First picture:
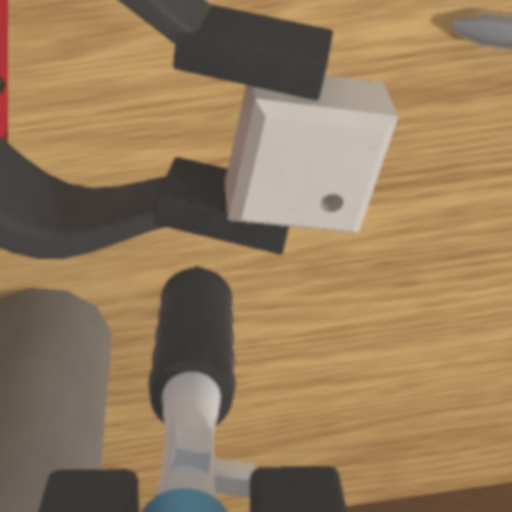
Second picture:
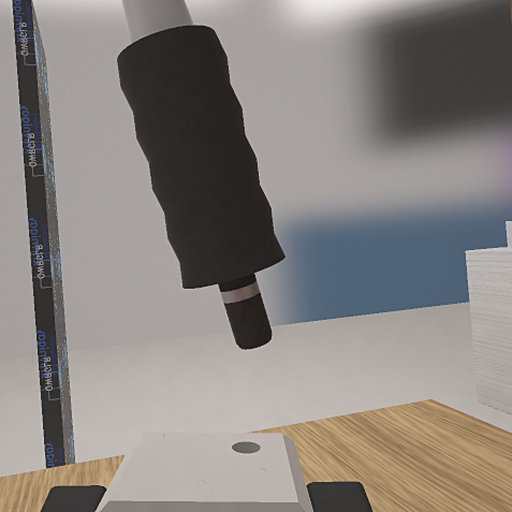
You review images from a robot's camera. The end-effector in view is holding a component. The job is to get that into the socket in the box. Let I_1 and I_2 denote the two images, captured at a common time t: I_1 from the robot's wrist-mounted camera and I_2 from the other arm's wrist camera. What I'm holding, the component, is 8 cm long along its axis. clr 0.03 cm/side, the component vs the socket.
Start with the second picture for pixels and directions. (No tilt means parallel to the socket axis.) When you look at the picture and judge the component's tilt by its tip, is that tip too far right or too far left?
The tip is too far right.
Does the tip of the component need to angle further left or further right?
Further left
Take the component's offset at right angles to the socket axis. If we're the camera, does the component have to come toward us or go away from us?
away from us
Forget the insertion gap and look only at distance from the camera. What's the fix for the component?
Move it away from the camera.
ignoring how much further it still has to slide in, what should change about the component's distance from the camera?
make it farther
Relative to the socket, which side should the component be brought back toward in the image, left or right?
Left
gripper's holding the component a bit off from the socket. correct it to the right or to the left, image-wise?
to the left
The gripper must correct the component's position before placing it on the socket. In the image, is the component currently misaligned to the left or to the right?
To the right
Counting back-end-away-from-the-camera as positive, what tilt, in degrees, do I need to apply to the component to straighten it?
6 degrees
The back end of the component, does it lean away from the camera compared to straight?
No
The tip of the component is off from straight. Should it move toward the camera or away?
toward
